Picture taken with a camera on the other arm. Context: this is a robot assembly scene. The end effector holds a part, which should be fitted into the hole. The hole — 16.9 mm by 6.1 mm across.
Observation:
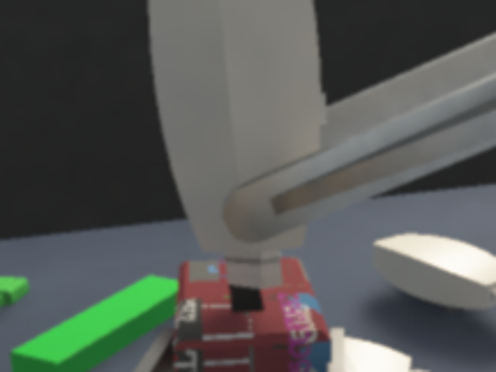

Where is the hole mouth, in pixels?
(246, 296)

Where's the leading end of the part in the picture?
(254, 284)

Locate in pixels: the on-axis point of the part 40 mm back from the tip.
(231, 60)

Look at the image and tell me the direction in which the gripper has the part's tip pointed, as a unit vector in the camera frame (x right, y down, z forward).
[0.09, 0.99, 0.12]

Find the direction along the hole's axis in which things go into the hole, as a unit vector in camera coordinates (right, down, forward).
[-0.01, 0.95, 0.32]

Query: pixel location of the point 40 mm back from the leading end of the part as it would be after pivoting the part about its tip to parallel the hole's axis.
(249, 57)

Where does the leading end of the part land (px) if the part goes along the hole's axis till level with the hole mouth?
(255, 307)

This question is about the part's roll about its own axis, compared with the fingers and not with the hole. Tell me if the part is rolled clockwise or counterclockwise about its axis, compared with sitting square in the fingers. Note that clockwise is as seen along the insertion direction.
counterclockwise

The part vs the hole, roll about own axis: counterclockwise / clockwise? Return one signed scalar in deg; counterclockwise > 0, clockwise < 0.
24

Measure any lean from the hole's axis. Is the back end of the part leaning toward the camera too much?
No

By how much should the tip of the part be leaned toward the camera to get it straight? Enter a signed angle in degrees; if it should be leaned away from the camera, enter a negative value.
-13°

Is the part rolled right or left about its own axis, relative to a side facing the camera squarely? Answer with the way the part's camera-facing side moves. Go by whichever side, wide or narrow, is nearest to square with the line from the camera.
right

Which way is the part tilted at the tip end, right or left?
Right

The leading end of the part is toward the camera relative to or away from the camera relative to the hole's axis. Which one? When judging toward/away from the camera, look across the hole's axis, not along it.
toward

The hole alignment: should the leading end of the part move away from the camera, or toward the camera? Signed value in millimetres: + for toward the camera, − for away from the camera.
-6
